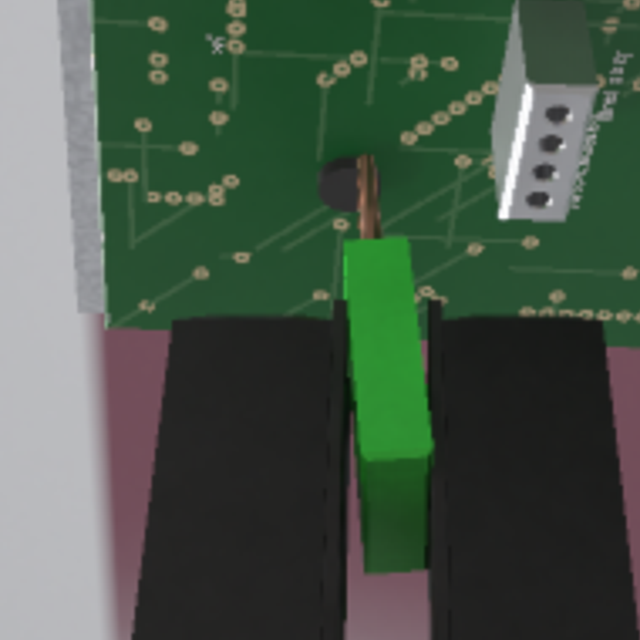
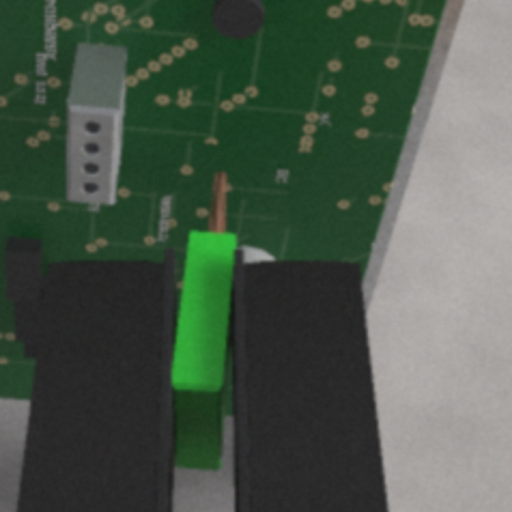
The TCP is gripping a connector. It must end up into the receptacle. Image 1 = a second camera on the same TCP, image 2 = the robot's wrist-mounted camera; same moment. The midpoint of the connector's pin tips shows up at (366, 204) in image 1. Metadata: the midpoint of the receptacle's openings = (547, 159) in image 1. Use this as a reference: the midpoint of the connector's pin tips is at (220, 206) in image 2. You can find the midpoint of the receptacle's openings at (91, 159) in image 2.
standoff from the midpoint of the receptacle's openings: 4.4 mm
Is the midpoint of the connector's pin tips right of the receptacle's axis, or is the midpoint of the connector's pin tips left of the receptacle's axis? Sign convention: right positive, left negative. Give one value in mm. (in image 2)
+11.5
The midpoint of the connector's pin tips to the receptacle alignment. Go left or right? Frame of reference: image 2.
left
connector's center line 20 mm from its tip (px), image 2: (199, 407)
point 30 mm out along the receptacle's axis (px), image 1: (604, 585)
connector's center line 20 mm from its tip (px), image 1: (393, 484)
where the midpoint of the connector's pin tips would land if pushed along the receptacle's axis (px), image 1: (365, 152)
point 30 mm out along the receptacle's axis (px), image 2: (47, 466)
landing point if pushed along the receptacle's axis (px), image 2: (221, 169)
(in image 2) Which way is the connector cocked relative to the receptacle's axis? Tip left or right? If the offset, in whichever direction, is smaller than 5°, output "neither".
neither
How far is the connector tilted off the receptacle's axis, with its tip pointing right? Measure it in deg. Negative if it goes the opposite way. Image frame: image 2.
+3
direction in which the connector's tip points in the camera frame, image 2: [0.08, -0.69, 0.72]
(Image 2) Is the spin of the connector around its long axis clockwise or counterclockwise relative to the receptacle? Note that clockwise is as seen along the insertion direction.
counterclockwise
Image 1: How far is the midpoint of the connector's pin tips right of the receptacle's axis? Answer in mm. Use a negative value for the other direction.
-11.4
